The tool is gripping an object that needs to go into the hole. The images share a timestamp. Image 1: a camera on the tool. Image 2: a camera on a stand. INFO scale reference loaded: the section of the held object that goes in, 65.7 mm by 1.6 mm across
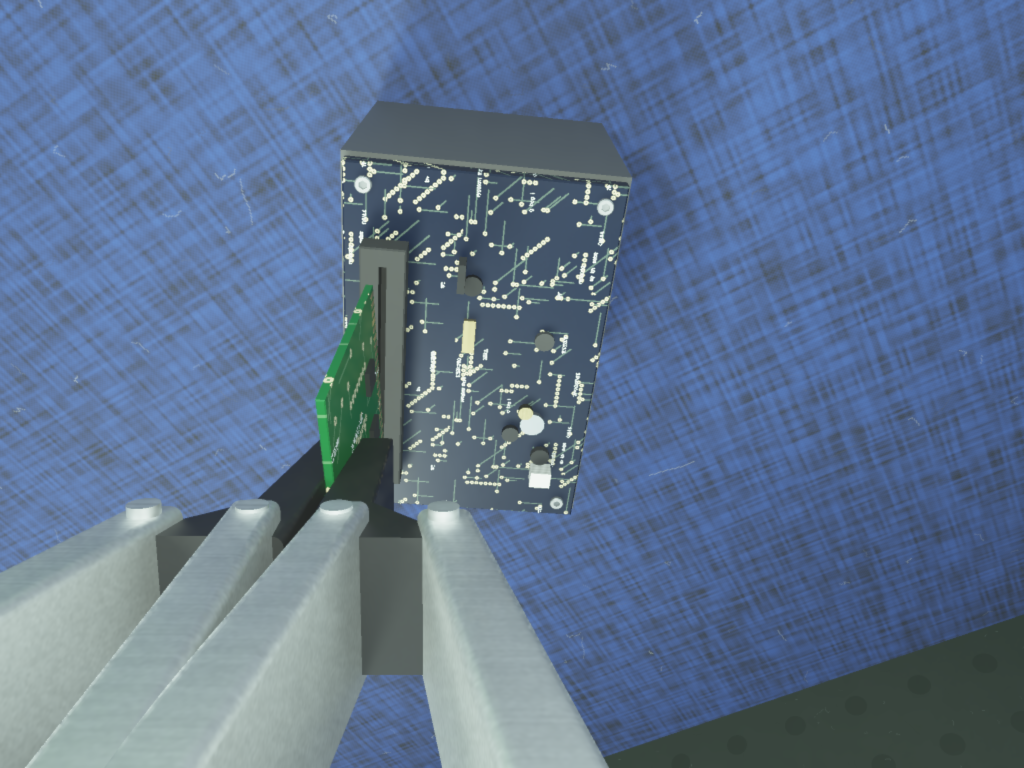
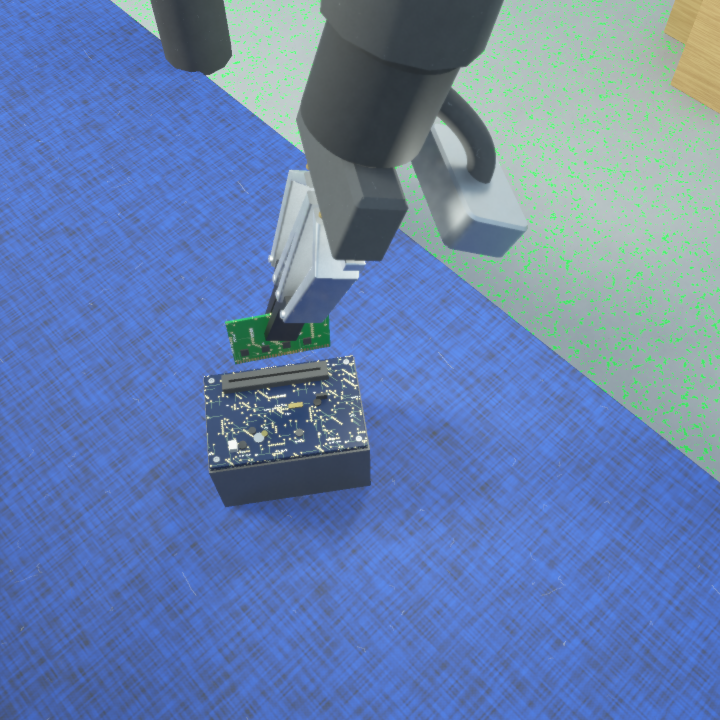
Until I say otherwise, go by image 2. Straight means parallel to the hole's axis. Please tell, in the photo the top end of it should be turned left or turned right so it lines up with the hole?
left

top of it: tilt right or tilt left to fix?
left

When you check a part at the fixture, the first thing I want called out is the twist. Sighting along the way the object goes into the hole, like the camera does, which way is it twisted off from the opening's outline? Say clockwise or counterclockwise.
counterclockwise

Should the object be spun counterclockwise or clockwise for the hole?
Clockwise

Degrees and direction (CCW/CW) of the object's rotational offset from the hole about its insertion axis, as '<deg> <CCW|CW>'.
4 CCW

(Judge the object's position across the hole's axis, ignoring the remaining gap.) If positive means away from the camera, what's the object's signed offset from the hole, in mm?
-4.4 mm

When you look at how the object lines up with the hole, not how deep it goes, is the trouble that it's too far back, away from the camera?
No

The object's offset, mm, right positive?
8.6 mm

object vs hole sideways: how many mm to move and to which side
8.6 mm, left

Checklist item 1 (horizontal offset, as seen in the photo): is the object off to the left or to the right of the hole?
Right
